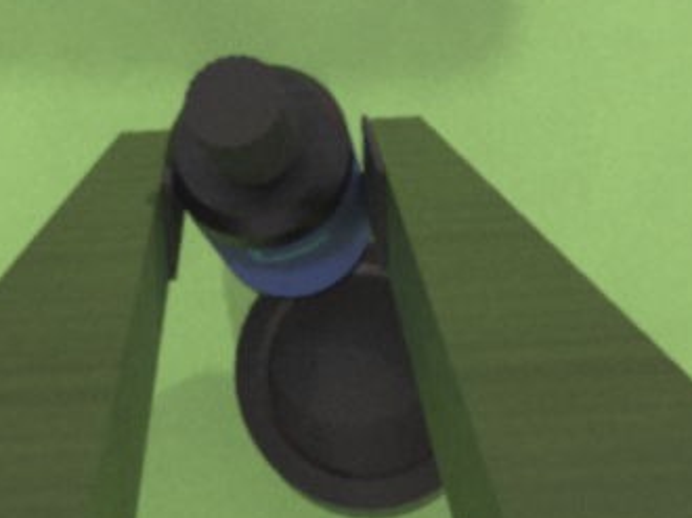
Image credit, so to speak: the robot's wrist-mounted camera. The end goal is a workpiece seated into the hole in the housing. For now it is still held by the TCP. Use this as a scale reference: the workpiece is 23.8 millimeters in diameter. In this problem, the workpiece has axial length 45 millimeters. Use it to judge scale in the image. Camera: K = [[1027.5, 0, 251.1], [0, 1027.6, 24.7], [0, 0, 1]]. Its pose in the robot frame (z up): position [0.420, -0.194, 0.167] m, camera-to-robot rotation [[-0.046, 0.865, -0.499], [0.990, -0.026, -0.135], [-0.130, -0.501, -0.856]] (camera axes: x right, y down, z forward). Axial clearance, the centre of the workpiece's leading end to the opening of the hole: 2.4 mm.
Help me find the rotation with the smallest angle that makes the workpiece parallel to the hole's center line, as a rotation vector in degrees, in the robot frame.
[-4, -1, 0]

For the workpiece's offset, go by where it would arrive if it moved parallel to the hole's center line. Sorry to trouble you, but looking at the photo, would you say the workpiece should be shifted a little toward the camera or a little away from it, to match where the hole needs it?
toward

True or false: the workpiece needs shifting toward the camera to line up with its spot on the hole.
True

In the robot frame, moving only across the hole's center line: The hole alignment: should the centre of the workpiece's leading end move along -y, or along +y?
+y

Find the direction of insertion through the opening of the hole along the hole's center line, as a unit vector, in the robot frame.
[0.00, 0.00, -1.00]

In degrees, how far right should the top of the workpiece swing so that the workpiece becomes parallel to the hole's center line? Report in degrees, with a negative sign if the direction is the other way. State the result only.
4

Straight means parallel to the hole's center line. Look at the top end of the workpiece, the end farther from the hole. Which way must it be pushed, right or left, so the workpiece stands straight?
Right

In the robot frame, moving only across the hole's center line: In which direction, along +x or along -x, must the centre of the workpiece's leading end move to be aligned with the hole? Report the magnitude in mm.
+x, 20 mm

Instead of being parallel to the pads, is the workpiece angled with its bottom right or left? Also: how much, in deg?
Right, 9°

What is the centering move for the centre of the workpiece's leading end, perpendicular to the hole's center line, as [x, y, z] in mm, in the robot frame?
[20.0, 9.8, 0.0]
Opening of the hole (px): x=362, y=366
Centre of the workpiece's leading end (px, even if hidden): x=296, y=226
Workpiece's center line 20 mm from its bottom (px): x=272, y=179
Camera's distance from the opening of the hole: 15.6 cm
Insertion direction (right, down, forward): [0.13, 0.50, 0.86]
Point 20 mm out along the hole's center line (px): x=356, y=332
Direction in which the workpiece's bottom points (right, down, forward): [0.20, 0.49, 0.85]
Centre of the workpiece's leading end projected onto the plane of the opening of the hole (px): x=297, y=232
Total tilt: 4°
